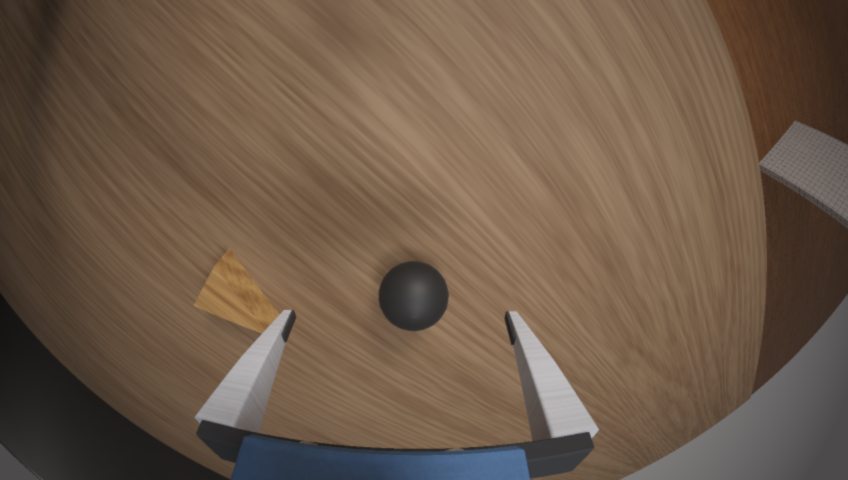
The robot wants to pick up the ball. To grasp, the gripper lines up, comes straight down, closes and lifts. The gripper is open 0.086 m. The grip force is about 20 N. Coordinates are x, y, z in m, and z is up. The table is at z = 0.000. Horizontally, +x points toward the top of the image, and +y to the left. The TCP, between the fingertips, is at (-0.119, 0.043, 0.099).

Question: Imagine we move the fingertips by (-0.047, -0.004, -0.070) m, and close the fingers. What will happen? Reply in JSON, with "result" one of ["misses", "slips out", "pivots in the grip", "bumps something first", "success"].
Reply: {"result": "success"}

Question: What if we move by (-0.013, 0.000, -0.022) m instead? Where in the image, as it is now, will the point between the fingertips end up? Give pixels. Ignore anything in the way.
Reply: (401, 303)

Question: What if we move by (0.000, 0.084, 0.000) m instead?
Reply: (217, 307)

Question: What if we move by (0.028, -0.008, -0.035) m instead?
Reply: (419, 213)

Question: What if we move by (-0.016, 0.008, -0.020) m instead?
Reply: (386, 310)
